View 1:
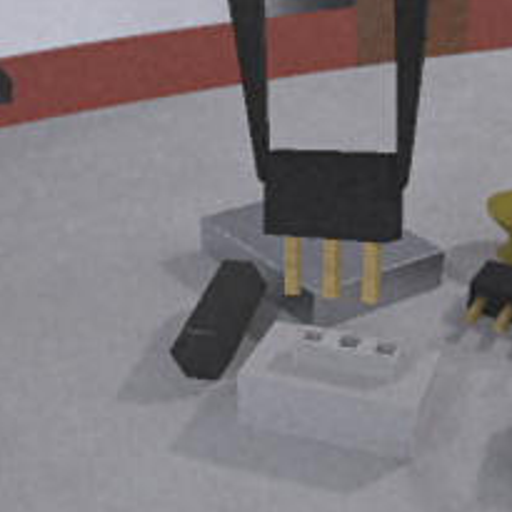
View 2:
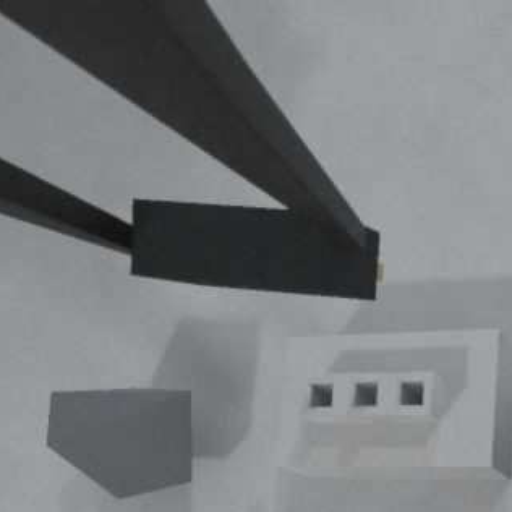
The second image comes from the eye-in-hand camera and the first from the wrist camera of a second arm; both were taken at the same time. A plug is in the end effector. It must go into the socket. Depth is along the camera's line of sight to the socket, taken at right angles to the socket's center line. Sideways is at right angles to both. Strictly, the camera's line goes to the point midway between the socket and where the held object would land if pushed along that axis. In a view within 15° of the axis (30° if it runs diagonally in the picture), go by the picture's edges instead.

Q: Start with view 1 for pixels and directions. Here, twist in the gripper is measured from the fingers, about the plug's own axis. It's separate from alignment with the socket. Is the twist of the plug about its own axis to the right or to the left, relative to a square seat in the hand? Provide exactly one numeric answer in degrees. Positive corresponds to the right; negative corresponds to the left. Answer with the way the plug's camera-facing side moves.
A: -6
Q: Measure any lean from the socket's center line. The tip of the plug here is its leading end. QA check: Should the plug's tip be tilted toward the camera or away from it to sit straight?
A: The tip should be tilted 19° away from the camera.
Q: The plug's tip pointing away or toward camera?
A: toward
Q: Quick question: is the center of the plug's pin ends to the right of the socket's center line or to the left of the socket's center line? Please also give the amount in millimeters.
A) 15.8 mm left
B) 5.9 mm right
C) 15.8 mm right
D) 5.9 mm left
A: D
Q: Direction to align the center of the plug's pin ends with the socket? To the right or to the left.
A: right
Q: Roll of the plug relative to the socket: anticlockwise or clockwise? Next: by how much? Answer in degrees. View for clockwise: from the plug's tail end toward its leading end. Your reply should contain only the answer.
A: clockwise, 6°
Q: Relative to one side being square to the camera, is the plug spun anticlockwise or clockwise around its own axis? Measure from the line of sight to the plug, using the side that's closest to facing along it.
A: clockwise
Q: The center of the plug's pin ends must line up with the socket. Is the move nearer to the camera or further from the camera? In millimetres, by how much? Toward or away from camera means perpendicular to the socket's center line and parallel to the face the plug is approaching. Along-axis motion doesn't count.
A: further, 20.2 mm
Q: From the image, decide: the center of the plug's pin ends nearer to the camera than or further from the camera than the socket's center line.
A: nearer
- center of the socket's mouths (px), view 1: [348, 341]
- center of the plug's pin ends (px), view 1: [330, 297]
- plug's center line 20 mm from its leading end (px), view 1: [332, 227]
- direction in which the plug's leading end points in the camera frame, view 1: [0.00, 0.98, 0.21]
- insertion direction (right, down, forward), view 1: [0.05, 0.86, 0.51]
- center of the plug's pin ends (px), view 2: [322, 268]
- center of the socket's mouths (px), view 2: [364, 393]
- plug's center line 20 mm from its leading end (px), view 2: [283, 258]
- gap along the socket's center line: 26.5 mm
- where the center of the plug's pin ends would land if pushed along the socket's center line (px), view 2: [371, 311]
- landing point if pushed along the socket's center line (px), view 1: [328, 375]
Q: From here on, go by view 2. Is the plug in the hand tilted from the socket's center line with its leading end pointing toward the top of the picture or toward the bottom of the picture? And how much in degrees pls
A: up, 11°
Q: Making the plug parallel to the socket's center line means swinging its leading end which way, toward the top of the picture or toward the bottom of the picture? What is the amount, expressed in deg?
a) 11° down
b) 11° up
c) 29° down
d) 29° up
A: a
